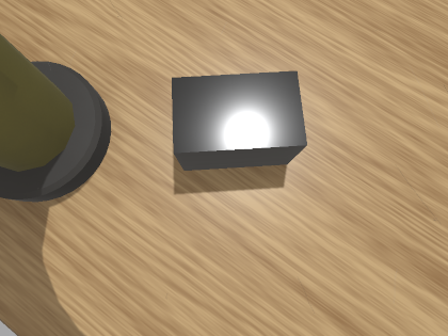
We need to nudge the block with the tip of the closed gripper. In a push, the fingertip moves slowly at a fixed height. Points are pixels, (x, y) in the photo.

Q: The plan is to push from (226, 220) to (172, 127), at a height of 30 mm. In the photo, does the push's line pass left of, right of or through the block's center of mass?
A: Left of it

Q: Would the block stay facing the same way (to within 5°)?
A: No
